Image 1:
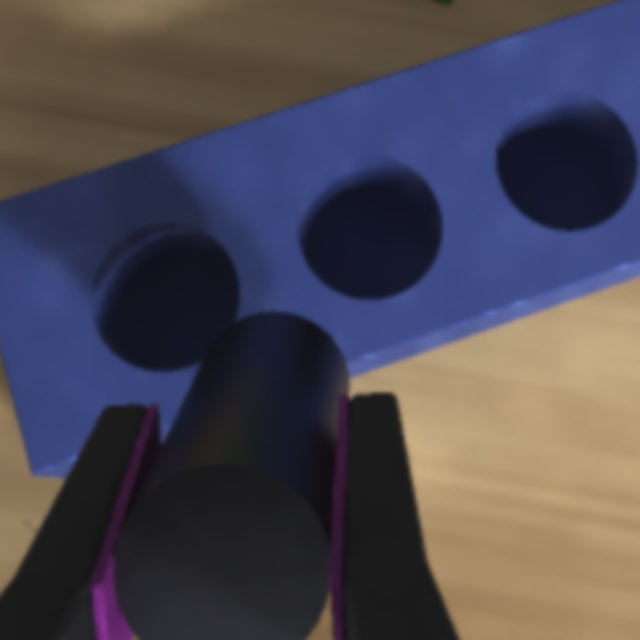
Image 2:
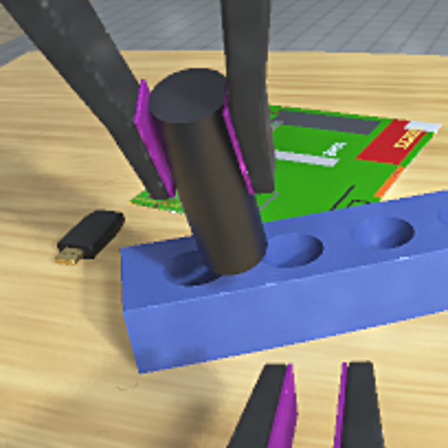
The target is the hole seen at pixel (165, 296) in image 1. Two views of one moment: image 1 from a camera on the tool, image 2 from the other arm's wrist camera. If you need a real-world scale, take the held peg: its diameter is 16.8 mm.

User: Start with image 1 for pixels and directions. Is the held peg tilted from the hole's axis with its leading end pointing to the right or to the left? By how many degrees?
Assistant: 0 degrees
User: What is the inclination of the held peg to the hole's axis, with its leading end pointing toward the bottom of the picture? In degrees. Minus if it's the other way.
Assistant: -21
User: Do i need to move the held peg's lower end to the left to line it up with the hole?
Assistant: yes
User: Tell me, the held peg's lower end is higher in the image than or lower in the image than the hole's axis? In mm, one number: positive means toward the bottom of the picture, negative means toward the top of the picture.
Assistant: 12
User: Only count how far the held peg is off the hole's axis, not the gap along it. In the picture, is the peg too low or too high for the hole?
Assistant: It's too low in the picture.
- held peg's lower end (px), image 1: [274, 386]
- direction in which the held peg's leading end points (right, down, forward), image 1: [-0.02, -0.04, 1.00]
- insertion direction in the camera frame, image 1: [-0.03, 0.31, 0.95]
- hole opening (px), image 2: [195, 267]
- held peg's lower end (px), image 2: [233, 247]
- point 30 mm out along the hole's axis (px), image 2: [178, 165]
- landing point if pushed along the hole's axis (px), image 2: [240, 292]
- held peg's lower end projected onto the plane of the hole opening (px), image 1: [281, 394]
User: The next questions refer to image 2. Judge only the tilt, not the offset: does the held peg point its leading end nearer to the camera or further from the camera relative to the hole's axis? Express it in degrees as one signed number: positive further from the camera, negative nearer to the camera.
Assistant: 20
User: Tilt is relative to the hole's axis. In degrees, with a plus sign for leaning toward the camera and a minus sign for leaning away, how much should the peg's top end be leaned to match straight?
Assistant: -20°
